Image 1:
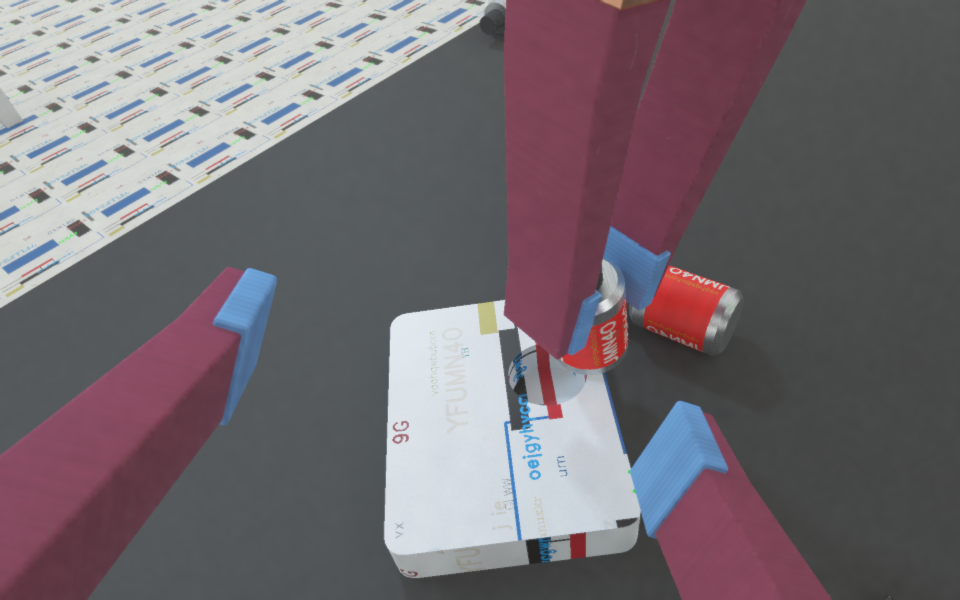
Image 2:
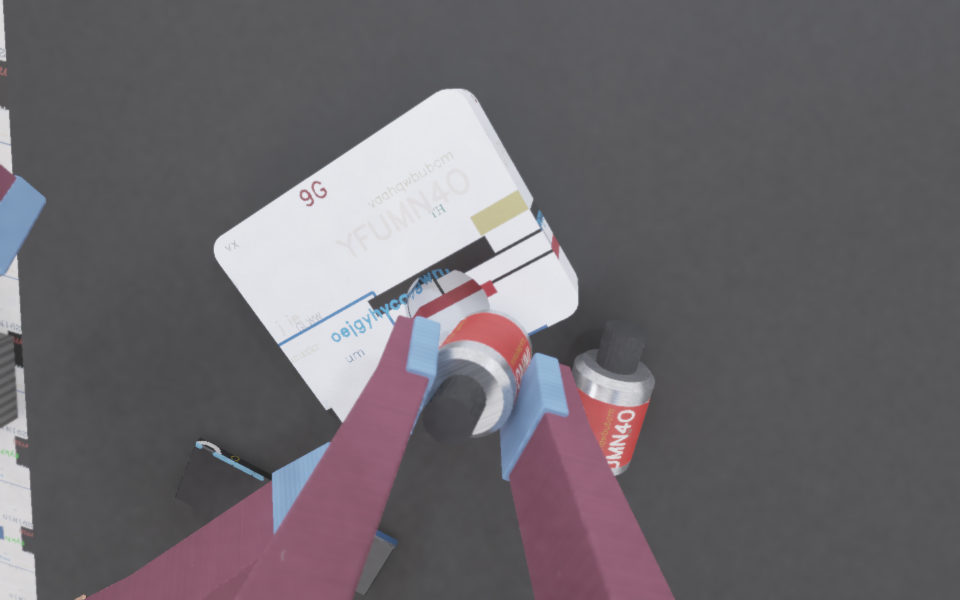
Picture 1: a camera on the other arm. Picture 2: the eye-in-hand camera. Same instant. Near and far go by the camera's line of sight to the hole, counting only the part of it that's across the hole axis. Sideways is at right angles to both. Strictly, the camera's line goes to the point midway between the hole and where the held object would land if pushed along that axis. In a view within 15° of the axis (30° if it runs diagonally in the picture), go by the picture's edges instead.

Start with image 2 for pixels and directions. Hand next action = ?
Swing the gripped part's back end 6° right, pivoting on its leading end. Shift the gripped part 16 mm left and 4 mm toward the camera. Then slide it straight in.
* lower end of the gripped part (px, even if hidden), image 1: (590, 347)
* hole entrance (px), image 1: (547, 373)
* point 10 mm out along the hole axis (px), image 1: (546, 353)
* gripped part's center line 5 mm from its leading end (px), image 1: (589, 338)
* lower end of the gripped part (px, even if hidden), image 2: (492, 346)
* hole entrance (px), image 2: (447, 310)
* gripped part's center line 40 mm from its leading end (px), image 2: (454, 410)
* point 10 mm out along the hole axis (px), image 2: (440, 323)
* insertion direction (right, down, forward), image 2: [0.14, -0.35, 0.93]
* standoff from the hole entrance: 2 mm
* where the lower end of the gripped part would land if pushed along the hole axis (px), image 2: (493, 343)
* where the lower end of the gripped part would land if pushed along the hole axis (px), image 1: (590, 351)
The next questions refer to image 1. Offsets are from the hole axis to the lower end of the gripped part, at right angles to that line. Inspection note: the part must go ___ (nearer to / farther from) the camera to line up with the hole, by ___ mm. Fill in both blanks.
Nearer to, 9 mm
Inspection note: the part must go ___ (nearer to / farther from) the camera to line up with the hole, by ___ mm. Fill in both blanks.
Nearer to, 9 mm
